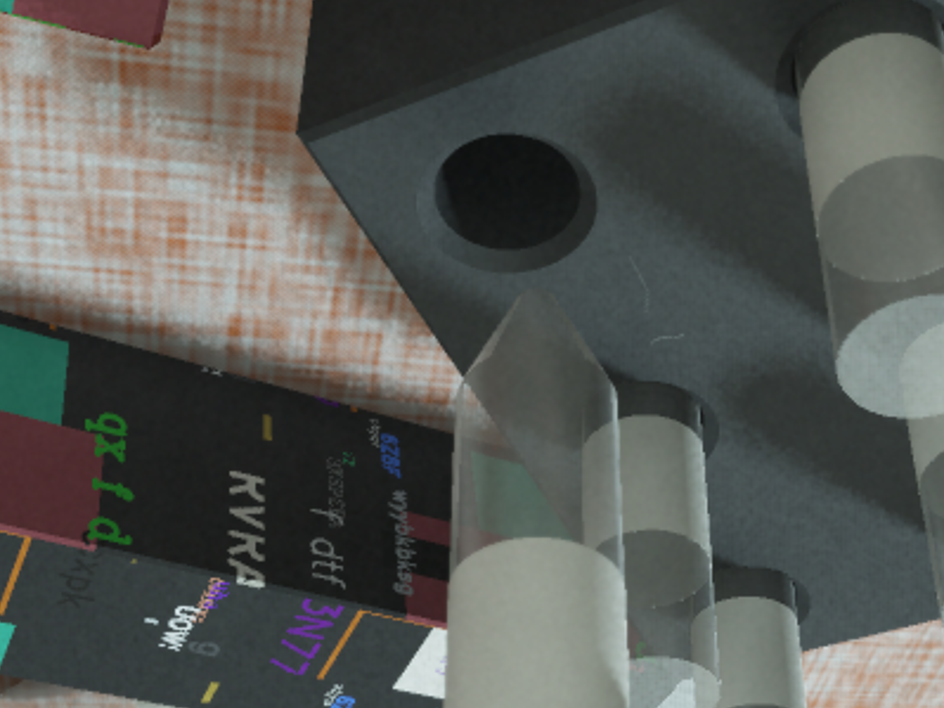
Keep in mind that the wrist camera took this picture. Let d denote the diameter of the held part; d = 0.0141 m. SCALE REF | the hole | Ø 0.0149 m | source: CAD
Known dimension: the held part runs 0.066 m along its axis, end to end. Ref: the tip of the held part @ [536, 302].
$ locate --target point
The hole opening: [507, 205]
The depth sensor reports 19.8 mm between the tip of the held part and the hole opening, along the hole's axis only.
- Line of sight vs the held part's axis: 44 deg
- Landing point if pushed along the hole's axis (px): [536, 160]
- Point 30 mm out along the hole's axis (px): [503, 427]
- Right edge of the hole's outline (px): [580, 205]
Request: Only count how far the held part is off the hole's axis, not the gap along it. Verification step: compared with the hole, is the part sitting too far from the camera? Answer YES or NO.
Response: NO
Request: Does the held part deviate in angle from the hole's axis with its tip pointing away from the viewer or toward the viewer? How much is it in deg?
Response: 0 deg
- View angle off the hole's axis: 41 deg
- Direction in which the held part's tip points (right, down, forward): [0.00, -0.82, 0.57]
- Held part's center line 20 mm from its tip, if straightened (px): [536, 468]
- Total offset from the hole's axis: 6 mm
